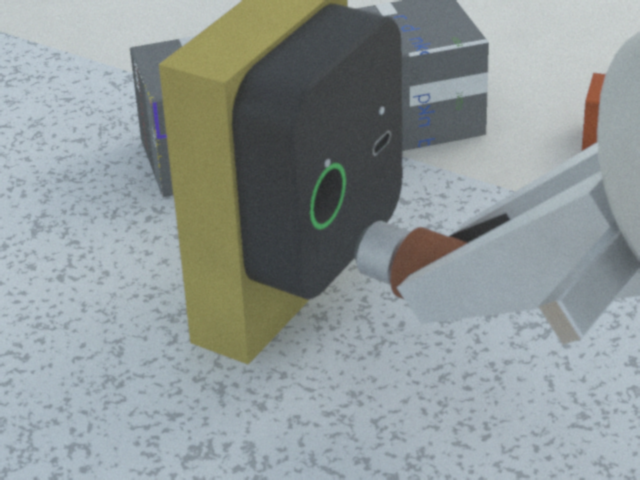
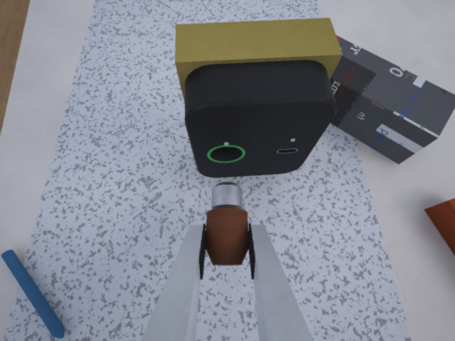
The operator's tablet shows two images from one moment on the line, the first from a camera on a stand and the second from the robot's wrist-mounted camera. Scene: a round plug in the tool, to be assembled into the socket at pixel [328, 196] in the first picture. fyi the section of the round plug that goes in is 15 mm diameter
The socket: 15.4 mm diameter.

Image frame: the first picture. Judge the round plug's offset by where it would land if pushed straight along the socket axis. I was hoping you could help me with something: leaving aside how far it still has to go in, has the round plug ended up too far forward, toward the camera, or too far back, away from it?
back
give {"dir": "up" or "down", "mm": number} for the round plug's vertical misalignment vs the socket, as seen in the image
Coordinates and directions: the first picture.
{"dir": "down", "mm": 9}
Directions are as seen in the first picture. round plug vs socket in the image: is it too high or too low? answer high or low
low
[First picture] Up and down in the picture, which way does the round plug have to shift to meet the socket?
Up
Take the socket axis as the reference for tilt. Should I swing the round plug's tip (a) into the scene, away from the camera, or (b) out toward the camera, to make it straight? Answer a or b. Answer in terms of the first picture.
b
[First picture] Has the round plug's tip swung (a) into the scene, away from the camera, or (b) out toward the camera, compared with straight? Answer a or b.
a
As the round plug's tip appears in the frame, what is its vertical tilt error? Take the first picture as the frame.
Tip tilted up
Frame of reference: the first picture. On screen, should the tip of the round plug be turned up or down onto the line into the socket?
down
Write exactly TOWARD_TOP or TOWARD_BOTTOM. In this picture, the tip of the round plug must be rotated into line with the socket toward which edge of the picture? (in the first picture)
TOWARD_BOTTOM
